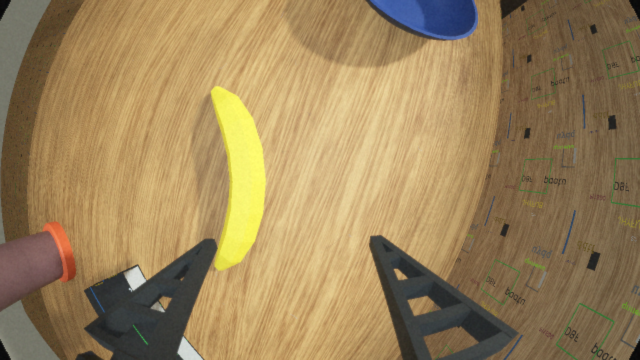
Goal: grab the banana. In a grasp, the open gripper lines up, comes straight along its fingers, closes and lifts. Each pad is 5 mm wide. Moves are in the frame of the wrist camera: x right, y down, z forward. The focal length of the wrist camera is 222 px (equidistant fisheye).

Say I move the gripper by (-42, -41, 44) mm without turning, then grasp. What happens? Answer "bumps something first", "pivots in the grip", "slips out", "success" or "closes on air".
closes on air

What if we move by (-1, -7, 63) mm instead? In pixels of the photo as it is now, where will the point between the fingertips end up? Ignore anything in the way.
(300, 208)

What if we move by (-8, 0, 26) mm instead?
(281, 230)
